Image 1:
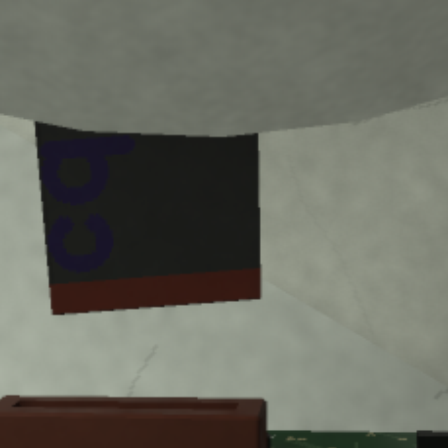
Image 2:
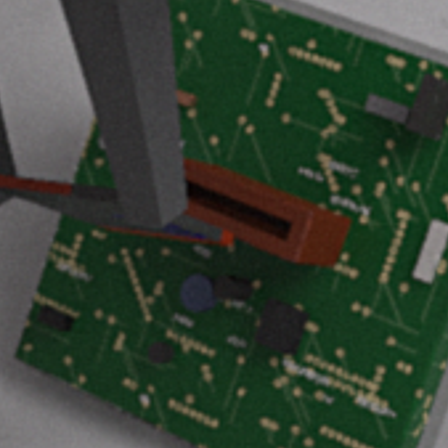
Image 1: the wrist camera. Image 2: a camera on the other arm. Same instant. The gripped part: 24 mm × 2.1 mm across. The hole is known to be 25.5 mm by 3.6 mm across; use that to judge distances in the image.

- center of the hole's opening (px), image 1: (124, 404)
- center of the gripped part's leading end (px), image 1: (155, 305)
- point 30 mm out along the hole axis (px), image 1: (116, 127)
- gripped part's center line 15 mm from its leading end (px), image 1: (148, 172)
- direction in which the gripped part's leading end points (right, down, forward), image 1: [0.07, 0.92, 0.39]
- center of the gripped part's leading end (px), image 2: (170, 231)
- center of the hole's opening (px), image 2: (230, 207)
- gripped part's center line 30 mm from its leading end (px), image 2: (58, 190)
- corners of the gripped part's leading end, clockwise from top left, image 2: (111, 217), (234, 234), (231, 246), (109, 229)
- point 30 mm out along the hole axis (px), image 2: (120, 188)
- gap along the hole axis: 10.4 mm
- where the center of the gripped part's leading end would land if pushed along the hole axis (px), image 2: (206, 236)
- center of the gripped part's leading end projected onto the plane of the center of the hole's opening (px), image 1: (157, 393)
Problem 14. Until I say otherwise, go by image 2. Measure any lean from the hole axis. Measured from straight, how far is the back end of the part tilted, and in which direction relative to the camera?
2°, toward the camera
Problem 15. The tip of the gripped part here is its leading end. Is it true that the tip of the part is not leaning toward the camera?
Yes
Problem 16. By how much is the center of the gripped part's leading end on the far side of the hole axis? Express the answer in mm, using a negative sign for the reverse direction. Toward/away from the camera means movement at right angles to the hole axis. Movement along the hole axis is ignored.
4.1
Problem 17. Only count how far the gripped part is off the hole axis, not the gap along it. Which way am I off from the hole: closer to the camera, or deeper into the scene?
Deeper into the scene.
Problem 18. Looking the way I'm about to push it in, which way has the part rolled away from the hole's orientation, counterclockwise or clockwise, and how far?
Counterclockwise, 13°.
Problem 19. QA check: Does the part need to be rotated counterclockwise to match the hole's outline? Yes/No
No
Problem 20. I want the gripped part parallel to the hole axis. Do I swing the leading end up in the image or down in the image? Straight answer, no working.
up
